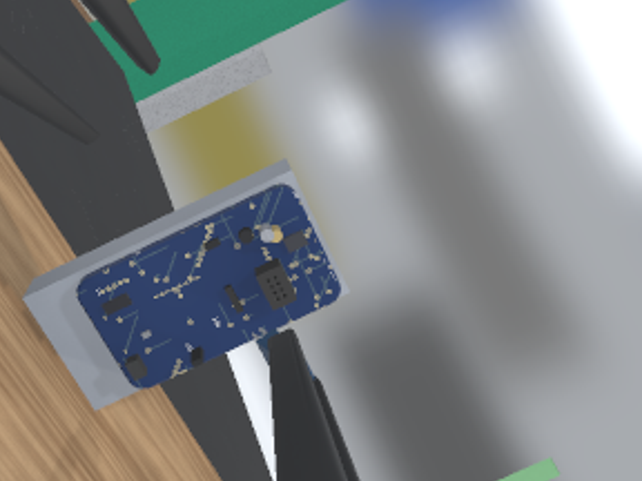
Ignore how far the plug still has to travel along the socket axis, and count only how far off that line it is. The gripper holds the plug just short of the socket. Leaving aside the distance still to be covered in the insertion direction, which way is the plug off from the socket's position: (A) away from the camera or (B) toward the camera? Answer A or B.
B

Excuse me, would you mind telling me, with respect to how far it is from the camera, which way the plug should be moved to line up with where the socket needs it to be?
Farther from the camera

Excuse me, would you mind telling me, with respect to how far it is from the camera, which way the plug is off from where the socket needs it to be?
Too near the camera

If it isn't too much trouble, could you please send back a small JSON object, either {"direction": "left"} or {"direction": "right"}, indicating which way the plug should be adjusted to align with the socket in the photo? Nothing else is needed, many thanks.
{"direction": "right"}
